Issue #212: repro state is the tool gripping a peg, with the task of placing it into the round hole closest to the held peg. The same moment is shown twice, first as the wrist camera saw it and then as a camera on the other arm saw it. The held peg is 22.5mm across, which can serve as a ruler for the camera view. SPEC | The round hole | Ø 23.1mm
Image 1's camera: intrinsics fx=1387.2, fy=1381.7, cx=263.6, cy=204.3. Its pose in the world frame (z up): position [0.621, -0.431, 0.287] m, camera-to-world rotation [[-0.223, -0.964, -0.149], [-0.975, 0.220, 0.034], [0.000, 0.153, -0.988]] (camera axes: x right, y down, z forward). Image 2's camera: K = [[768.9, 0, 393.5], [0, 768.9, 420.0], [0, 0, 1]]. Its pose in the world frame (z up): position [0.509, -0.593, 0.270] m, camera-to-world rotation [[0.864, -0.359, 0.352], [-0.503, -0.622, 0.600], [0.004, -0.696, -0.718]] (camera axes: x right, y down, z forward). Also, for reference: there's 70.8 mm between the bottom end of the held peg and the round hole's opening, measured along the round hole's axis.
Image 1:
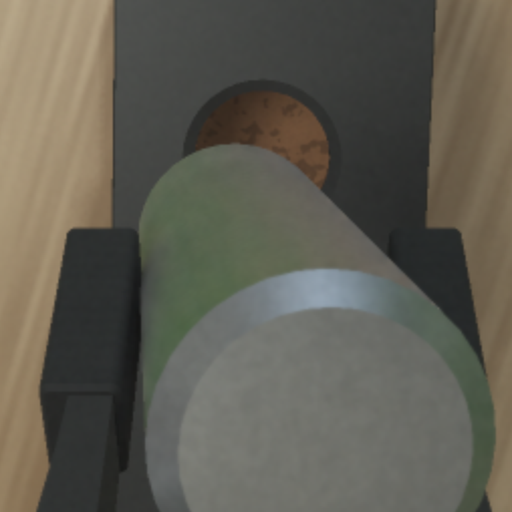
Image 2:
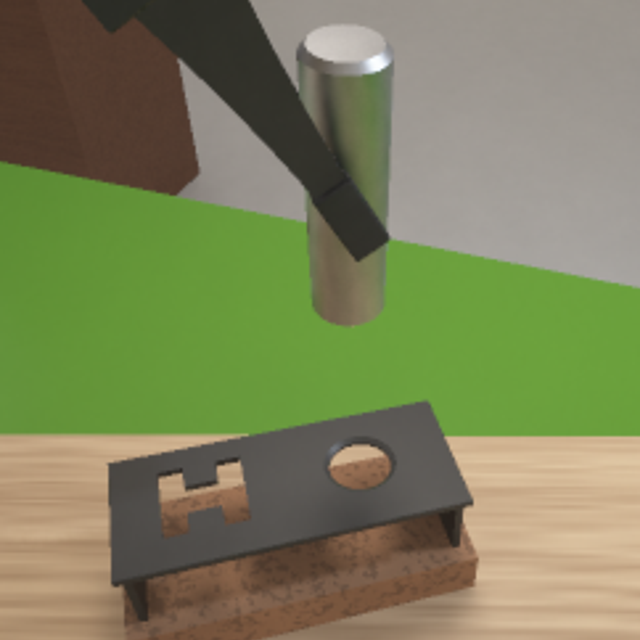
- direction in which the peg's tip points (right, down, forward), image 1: [-0.10, -0.15, 0.98]
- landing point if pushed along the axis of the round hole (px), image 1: [241, 163]
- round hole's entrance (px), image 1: [262, 159]
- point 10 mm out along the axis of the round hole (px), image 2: [359, 444]
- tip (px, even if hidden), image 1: [232, 235]

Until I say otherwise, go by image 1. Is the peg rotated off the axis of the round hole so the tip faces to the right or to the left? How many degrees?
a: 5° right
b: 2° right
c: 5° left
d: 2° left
c
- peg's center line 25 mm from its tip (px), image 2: [347, 240]
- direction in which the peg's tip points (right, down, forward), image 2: [-0.04, 0.63, 0.78]
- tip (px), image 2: [348, 305]
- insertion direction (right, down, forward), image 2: [0.00, 0.70, 0.72]

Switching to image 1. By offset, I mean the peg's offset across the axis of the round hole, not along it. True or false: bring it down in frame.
False
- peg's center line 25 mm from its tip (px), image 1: [250, 276]
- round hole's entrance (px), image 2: [359, 462]

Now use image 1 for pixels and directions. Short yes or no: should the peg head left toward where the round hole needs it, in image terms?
No

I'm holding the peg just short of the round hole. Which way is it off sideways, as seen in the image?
Left.
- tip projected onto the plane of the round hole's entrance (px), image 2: [355, 456]

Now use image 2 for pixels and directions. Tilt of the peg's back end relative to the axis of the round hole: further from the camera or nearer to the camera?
nearer

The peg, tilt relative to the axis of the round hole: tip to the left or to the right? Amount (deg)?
2° left

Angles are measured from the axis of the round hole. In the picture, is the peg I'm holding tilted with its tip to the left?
Yes
